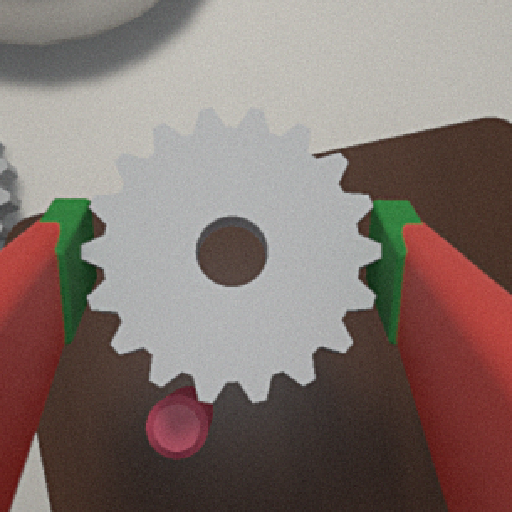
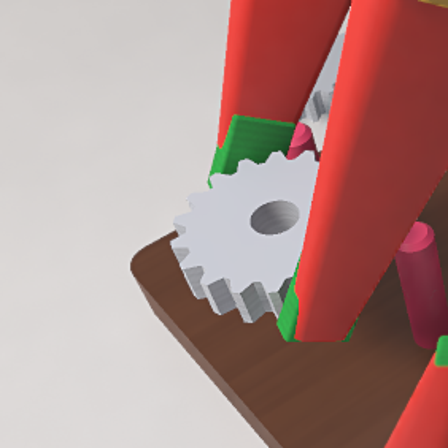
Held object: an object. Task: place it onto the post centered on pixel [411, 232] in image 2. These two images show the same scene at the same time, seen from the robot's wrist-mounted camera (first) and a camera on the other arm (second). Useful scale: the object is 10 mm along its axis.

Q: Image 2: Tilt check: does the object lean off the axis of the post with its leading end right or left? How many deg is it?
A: 0 deg
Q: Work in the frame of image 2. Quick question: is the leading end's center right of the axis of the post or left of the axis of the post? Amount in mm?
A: Left, 29.6 mm
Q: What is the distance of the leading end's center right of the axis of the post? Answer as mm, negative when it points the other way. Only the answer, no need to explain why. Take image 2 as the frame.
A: -29.6
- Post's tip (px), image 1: (176, 427)
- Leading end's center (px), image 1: (232, 258)
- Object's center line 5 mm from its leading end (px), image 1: (232, 255)
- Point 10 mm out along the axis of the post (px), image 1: (172, 434)
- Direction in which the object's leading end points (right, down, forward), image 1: [-0.02, 0.14, 0.99]
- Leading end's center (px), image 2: (285, 248)
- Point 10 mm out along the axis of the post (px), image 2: (404, 200)
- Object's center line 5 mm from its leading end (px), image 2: (280, 232)
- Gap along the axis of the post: 1.5 mm
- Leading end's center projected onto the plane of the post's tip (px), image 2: (287, 252)
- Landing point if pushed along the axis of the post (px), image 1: (232, 260)
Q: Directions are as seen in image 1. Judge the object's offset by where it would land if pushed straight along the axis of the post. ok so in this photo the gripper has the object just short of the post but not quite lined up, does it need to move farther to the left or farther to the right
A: farther to the left
